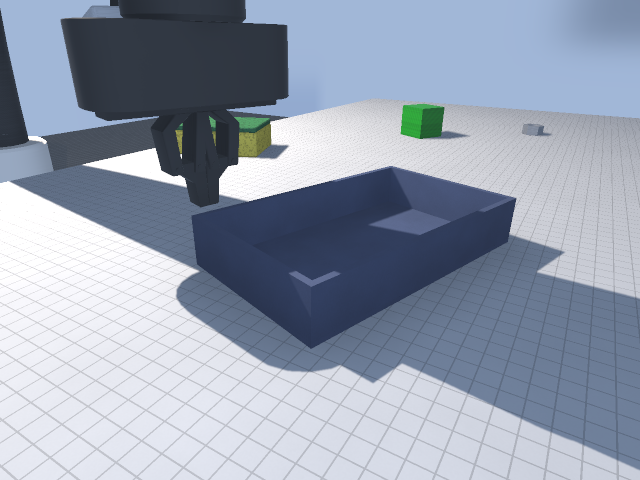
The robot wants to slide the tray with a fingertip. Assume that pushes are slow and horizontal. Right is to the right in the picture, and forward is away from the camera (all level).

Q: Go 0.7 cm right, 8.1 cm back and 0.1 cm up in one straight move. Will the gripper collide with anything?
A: Yes.
